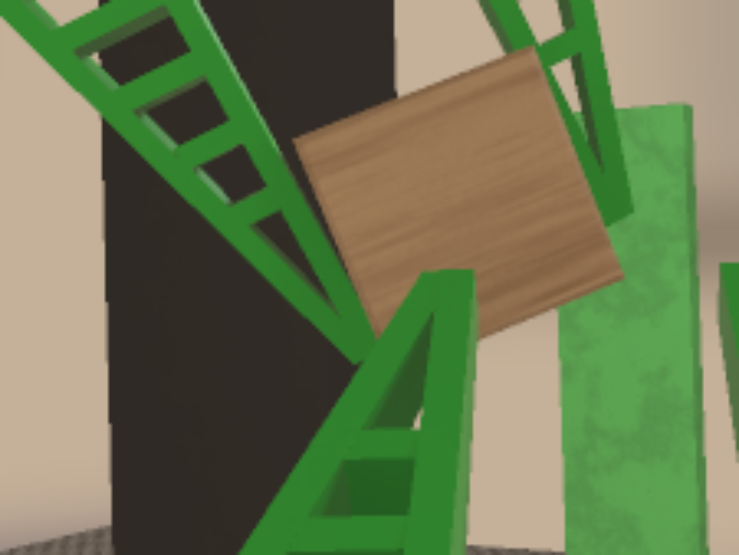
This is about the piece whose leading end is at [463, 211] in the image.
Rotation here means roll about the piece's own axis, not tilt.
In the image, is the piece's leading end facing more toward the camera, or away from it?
toward

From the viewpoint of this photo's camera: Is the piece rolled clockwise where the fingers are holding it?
yes

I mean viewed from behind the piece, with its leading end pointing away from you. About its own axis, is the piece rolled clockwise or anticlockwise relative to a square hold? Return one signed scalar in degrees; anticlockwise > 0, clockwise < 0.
6
